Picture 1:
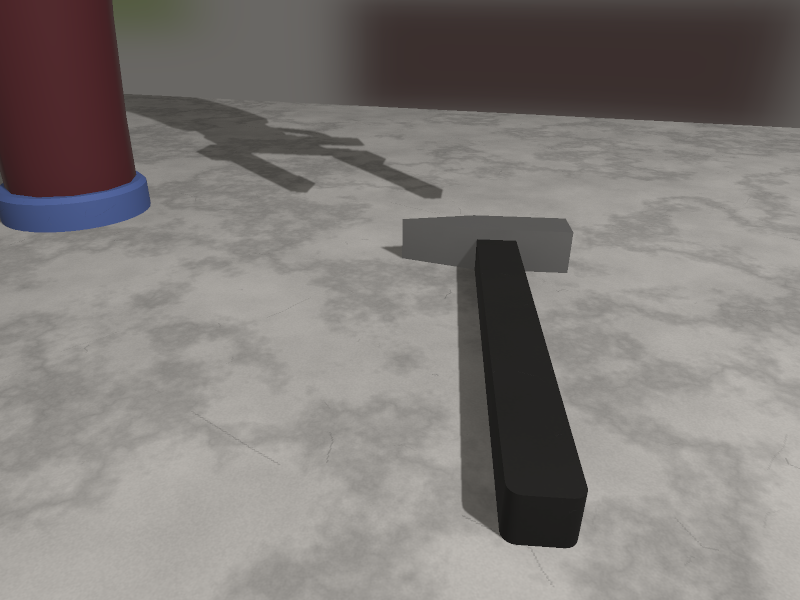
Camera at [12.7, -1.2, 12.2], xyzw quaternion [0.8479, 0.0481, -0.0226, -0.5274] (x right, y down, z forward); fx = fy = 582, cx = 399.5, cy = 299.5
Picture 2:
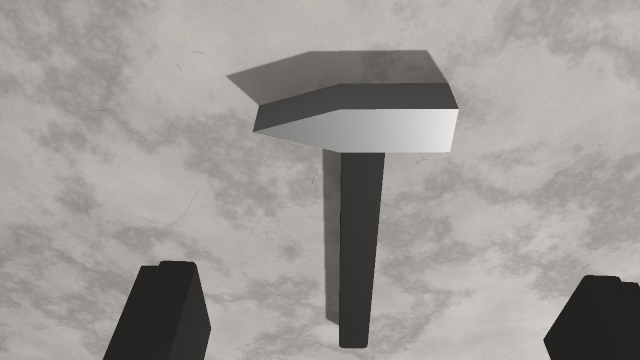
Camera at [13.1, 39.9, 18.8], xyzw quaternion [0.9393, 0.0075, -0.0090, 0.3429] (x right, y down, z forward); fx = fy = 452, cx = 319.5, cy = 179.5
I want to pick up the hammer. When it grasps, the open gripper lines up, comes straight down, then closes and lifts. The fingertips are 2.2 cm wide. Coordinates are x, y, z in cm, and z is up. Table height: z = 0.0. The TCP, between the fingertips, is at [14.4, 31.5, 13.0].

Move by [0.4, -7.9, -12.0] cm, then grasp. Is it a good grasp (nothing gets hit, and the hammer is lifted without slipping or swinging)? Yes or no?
Yes
